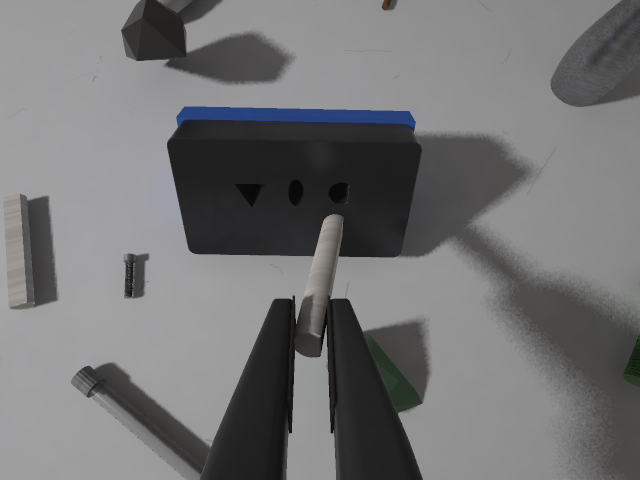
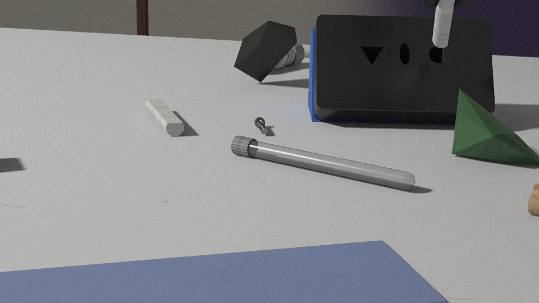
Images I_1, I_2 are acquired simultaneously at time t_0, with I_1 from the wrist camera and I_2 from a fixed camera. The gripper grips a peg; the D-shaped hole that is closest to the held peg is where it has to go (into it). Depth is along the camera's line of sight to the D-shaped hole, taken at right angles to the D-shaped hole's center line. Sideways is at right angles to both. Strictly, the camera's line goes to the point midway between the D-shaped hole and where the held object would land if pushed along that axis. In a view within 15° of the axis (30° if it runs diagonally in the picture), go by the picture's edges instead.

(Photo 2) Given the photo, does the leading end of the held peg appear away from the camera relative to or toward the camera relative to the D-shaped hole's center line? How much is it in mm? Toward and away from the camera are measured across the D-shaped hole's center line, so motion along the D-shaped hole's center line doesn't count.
3 mm toward
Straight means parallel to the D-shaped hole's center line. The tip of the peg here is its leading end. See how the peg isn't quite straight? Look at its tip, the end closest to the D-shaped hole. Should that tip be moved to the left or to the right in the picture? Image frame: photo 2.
Left
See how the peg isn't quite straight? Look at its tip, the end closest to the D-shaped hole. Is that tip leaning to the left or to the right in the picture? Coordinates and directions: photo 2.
Right
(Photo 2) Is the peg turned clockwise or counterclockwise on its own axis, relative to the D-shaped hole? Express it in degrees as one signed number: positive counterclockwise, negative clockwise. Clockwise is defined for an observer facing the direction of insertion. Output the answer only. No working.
1
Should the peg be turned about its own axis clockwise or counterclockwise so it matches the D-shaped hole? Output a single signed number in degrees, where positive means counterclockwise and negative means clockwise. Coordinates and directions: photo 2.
-1
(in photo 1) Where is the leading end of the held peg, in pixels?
[335, 225]
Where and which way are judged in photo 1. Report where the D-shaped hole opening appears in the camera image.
[340, 193]
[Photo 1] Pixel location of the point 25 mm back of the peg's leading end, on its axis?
[327, 262]
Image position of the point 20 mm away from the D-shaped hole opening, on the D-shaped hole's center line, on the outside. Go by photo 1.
[343, 218]
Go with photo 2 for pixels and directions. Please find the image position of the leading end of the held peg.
[441, 40]
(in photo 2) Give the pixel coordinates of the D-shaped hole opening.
[438, 54]
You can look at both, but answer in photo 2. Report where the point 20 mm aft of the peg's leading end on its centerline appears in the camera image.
[443, 24]
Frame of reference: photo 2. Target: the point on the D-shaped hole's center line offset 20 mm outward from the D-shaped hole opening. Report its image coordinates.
[446, 40]
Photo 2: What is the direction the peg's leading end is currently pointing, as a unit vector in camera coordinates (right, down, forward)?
[0.14, 0.31, 0.94]
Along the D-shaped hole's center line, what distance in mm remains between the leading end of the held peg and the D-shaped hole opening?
23 mm
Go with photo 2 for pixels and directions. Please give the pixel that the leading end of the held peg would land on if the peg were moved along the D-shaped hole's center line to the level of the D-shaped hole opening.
[432, 56]
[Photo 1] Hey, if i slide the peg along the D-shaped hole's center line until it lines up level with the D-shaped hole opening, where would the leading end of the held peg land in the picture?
[333, 195]
